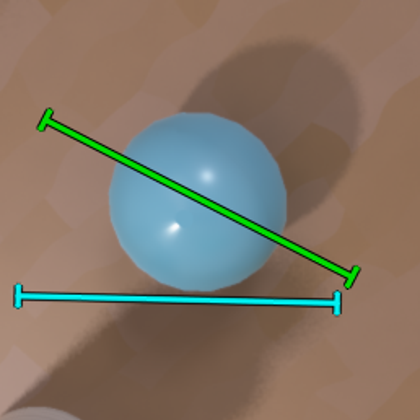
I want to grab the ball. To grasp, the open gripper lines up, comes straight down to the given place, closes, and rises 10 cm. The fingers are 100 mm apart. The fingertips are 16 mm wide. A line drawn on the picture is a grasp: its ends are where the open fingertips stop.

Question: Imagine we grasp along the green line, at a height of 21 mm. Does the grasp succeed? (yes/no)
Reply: yes
